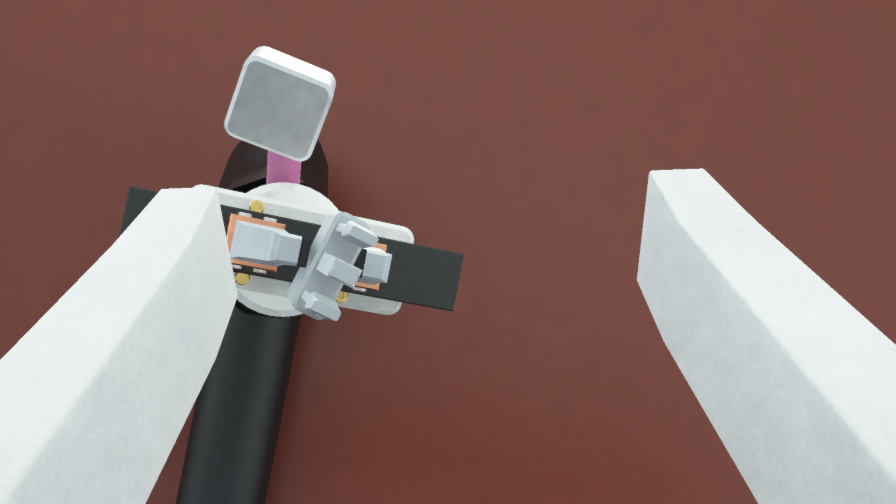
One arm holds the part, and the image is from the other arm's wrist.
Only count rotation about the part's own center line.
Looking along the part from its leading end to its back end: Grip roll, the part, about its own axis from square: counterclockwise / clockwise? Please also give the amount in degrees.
clockwise, 16 deg
